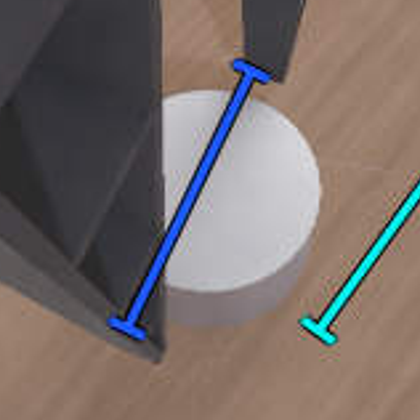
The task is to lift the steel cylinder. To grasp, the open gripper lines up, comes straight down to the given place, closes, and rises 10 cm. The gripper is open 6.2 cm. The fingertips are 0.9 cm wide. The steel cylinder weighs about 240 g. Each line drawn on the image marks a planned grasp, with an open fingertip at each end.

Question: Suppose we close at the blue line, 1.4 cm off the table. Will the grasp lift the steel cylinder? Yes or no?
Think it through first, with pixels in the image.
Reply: Open fingertips: (127, 328) and (251, 71)
Way in: clear.
The fingers overlap it by 0.8 cm from their tips.
Width at the pads: 4.2 cm
Once gripped, the pads press on it head-on.
Weight: about 240 g
Center of mass: (209, 208), 0.4 cm horizontally from the middle of where it's gripped
The pads can hold that.
Answer: Yes
